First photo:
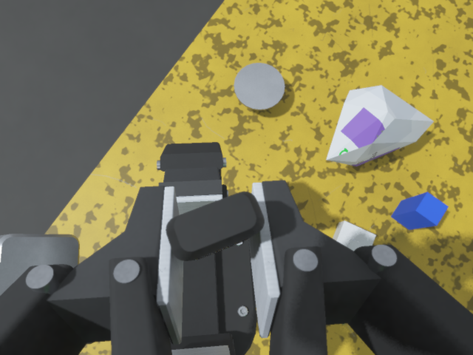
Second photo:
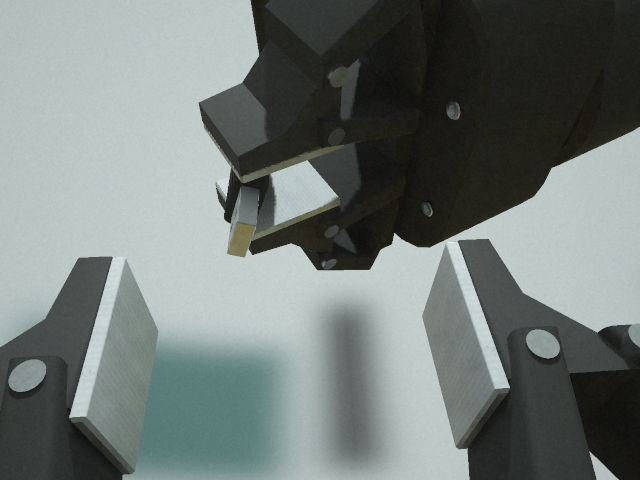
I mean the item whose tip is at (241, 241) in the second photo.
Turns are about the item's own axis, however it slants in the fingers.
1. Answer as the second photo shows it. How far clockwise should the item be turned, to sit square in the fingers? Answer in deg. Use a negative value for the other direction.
-18
